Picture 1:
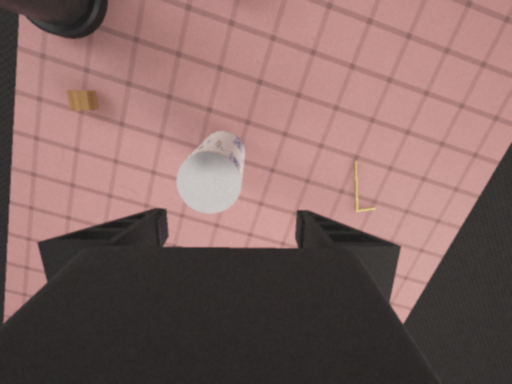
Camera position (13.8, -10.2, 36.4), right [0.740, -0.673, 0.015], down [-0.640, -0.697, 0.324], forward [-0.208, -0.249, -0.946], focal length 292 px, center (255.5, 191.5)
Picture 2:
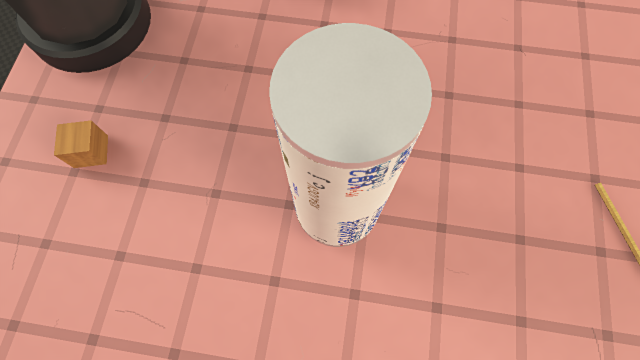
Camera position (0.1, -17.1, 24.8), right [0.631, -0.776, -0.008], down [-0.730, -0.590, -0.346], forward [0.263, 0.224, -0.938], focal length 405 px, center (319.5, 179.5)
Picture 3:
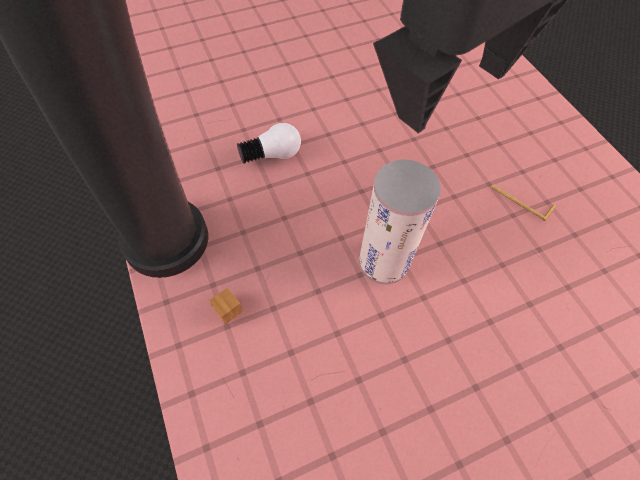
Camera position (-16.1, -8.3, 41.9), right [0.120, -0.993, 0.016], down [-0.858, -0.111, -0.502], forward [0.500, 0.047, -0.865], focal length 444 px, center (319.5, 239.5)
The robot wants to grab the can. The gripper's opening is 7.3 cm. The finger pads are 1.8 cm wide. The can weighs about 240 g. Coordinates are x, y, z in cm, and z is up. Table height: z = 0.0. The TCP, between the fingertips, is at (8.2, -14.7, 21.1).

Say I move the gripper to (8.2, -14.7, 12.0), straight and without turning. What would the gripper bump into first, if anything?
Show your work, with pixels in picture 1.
Path of the gripper's tip: (232, 223) to (238, 178)
Height above the table: 21.1 cm to 12.0 cm
After 7.8 cm, a finger hits the can at (191, 192).
Answer: The can

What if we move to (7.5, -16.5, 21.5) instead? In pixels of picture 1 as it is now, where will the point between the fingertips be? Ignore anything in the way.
(245, 253)

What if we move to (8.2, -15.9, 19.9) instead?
(246, 227)
